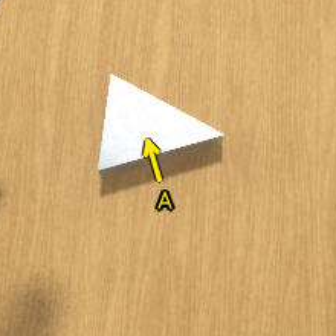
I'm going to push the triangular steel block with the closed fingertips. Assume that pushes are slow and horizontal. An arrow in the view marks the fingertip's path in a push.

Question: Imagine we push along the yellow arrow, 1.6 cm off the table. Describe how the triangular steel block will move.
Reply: It slides along with almost no turn.
